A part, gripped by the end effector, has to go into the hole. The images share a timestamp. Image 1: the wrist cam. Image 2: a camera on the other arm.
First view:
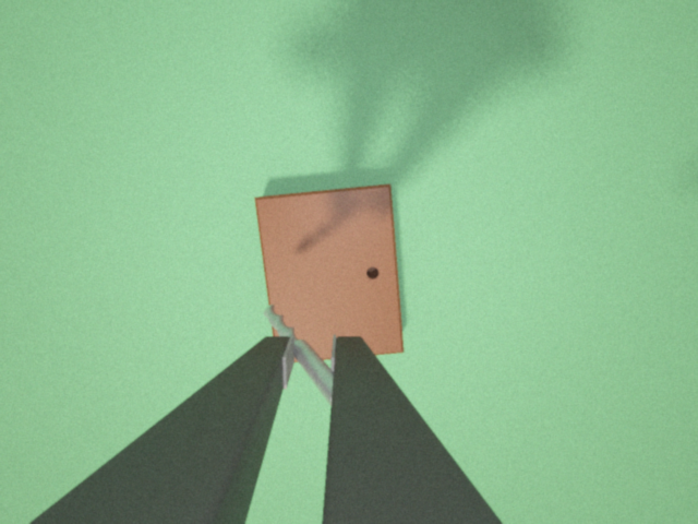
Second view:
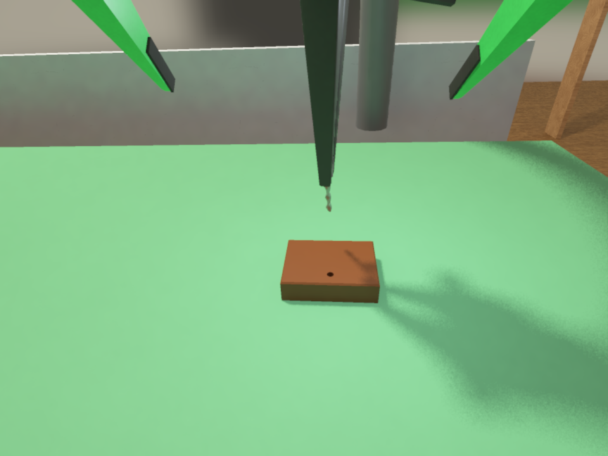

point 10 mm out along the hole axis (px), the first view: (374, 278)
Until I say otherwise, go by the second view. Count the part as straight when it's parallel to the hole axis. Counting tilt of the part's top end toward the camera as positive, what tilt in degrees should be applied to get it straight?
-23°
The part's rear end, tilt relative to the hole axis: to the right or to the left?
left
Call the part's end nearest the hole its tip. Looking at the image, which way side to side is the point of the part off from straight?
Right
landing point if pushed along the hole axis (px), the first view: (283, 285)
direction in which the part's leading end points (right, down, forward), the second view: [0.10, 0.56, 0.83]
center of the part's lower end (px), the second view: (328, 209)
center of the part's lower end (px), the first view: (269, 309)
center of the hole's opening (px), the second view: (330, 274)
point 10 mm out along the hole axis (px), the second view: (330, 264)
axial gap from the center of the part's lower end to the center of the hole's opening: 36.0 mm
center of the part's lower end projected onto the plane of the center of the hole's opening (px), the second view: (328, 244)
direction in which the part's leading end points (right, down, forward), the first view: [-0.39, -0.16, 0.91]
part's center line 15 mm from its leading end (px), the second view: (328, 198)
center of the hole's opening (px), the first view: (372, 273)
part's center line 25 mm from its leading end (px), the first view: (287, 332)
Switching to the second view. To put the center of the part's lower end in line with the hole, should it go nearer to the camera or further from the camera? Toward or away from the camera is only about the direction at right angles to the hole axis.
nearer
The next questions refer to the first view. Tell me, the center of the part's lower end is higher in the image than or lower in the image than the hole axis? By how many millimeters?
5.8 mm lower
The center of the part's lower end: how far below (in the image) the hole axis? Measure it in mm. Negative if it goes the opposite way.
+5.8
